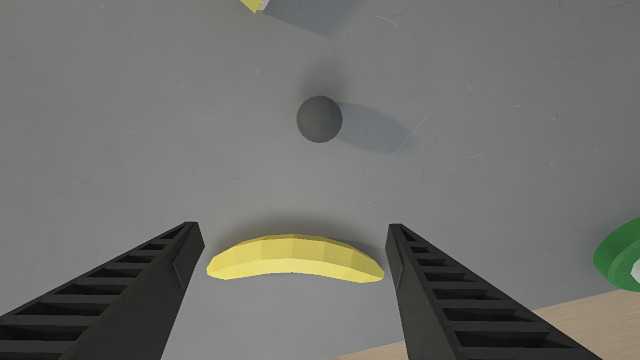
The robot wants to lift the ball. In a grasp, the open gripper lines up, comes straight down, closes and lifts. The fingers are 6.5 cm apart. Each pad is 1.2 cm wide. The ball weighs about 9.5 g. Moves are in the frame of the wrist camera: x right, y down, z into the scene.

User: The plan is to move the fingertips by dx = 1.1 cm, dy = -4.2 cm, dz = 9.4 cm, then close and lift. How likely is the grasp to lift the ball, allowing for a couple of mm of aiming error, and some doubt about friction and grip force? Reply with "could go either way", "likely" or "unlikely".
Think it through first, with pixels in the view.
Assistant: Open fingertips: [275, 146] and [369, 147]
Their height above the table: 2.1 cm
Way in: clear.
The fingers overlap it by 0.4 cm from their tips.
They only catch its edge, so the first finger pushes it aside.
Answer: unlikely
